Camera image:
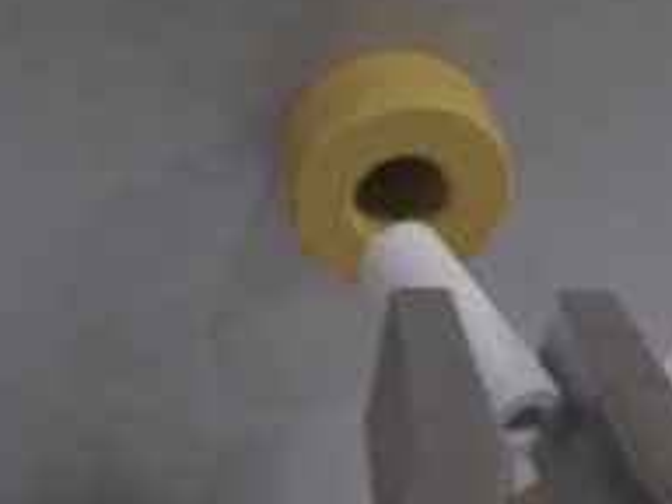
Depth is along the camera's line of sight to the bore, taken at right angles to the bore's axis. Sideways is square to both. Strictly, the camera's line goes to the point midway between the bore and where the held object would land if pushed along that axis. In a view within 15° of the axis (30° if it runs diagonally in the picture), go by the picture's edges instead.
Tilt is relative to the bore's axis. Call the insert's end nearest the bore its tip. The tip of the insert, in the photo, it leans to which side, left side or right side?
left
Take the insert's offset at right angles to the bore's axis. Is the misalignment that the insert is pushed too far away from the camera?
Yes
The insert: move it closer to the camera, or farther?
Closer
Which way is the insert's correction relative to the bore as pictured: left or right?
Right
